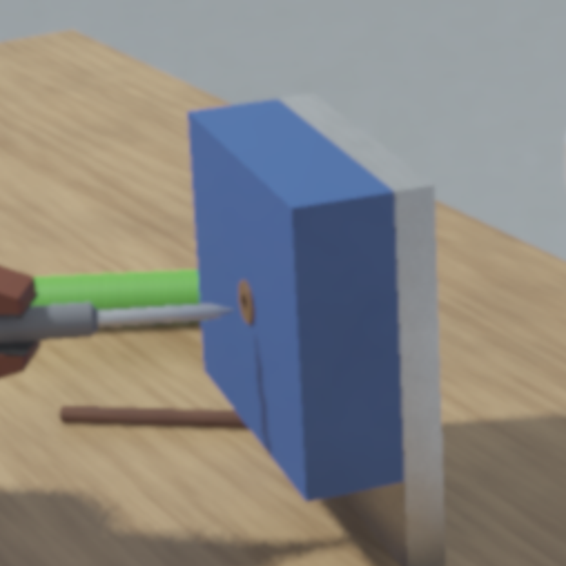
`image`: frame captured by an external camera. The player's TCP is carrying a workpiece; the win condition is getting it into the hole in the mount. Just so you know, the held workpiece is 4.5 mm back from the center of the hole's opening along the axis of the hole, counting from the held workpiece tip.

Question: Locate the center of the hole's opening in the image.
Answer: (244, 302)
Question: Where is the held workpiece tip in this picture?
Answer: (233, 310)
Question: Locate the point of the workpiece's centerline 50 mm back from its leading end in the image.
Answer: (59, 321)
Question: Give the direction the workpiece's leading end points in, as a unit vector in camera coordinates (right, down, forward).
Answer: [0.97, -0.04, 0.24]
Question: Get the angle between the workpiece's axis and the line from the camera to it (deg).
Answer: 81.2°
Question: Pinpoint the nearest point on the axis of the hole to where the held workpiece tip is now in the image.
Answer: (229, 305)
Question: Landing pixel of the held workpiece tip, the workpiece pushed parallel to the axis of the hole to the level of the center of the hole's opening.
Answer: (248, 307)
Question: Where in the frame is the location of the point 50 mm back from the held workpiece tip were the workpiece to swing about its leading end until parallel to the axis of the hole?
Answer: (63, 340)
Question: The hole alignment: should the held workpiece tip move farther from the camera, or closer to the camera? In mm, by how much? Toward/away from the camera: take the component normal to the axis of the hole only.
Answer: Can't tell exactly from this view: somewhere between 4 mm closer and 6 mm farther. A closer look or another angle would help.
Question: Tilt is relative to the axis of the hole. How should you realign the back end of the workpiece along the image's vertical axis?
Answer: Tilt it down
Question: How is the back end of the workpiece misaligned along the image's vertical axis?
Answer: Tilted up
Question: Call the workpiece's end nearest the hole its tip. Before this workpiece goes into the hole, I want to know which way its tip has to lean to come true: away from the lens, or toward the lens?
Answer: Away from the lens
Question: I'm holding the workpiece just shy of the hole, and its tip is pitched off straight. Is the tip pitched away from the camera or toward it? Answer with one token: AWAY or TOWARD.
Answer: TOWARD
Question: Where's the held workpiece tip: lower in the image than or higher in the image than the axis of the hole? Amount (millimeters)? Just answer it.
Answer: lower, 2 mm
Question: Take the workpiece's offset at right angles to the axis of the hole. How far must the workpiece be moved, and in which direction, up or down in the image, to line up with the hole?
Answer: 2 mm up
